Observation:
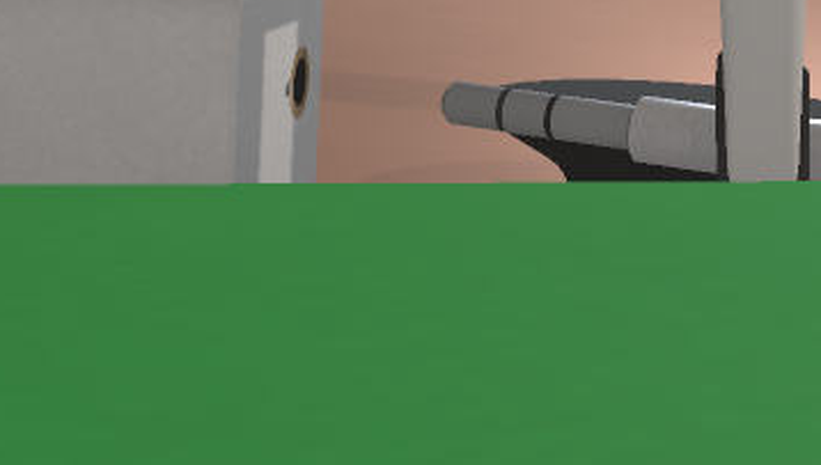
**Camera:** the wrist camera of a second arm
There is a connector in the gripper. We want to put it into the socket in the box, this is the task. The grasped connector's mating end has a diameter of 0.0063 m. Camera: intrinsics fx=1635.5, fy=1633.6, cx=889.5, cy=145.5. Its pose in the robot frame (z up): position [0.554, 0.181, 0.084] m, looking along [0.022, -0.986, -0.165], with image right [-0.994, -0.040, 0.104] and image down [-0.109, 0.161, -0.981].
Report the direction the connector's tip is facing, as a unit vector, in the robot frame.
[0.98, -0.20, 0.00]
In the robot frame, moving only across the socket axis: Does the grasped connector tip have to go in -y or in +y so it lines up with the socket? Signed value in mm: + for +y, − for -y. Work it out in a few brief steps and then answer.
Move down in the image ≈ -0.9 mm, along [-0.02, 0.16, -0.99]
Move away from the camera ≈ -4.1 mm, along [0.13, -0.98, -0.16]
y: -0.9 × 0.16 + -4.1 × -0.98 = 3.9 mm
Answer: 3.9
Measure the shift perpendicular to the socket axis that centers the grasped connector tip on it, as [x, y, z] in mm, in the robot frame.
[-0.5, 3.9, 1.5]
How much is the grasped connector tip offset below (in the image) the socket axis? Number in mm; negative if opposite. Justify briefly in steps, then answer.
Tip at [448, 101], socket at [299, 82]
Gap along the axis ≈ 20.2 mm
Pushed straight in, it lands at [306, 89]
Its miss has a component of 6.3 px down in the image
Scale that way ≈ 6.99 px/mm
Offset = 6.3 / 6.99 = 0.9 mm
Answer: 0.9
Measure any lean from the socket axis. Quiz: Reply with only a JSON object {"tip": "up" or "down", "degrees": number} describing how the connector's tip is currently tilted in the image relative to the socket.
{"tip": "up", "degrees": 3}
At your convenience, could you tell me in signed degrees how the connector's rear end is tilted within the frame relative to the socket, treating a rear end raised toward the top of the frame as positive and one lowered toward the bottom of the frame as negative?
-3°
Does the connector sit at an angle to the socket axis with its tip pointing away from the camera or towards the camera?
Away
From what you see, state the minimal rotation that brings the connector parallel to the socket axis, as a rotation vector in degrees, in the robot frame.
[0, 0, 19]
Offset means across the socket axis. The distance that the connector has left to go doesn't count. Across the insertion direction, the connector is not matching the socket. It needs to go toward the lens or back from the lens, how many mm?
Toward the lens, 4.1 mm.
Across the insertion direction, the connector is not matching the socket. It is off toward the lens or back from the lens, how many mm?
Back from the lens, 4.1 mm.
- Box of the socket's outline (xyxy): [292, 57, 306, 107]
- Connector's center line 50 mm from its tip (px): [776, 147]
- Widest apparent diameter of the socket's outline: 50 px
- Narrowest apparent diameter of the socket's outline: 13 px
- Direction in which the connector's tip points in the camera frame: [-0.97, -0.13, 0.22]
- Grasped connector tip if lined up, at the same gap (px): [444, 95]
